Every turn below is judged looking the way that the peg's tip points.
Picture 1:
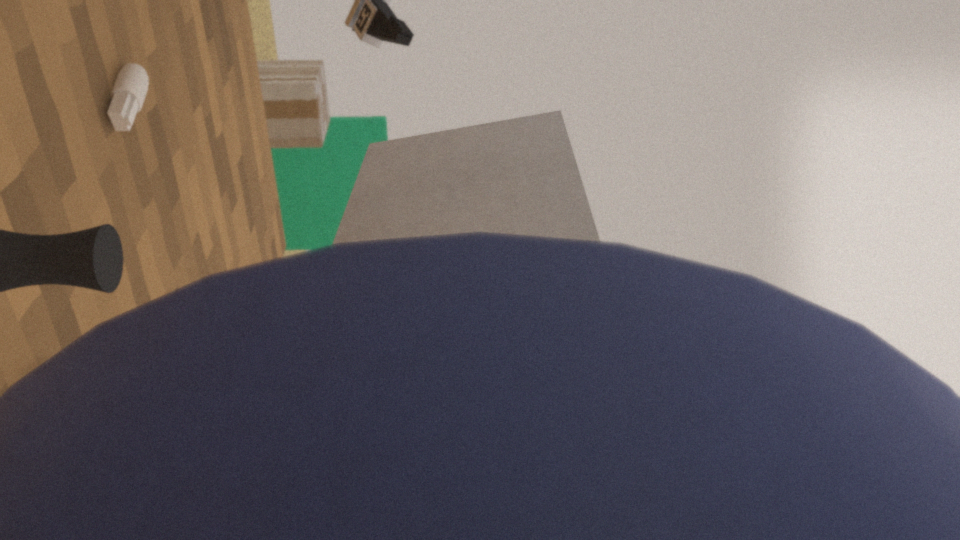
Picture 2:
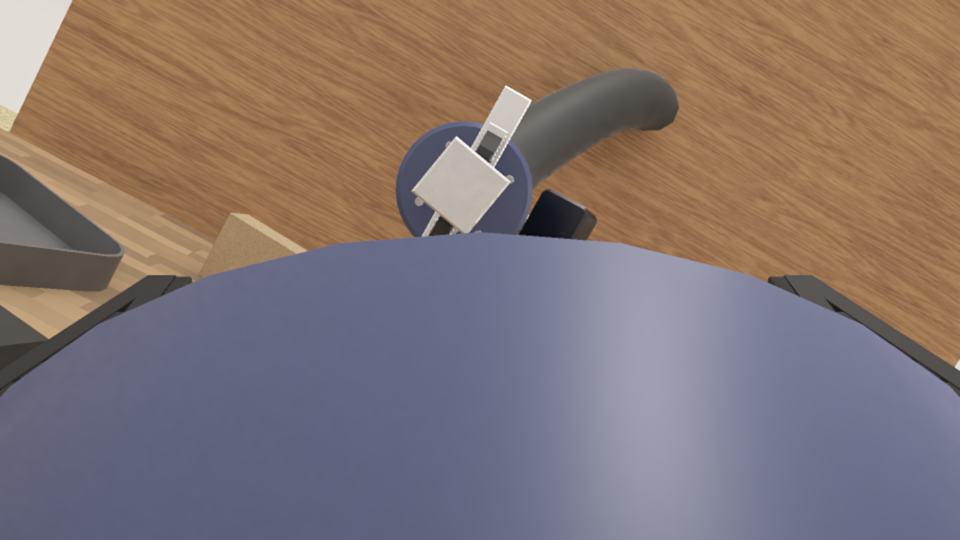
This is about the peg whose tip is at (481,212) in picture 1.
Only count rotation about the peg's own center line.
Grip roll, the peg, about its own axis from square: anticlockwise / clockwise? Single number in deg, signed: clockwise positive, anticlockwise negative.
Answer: -10

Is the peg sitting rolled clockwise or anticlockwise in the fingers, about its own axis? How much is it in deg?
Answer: 10 deg anticlockwise

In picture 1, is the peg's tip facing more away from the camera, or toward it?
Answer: away
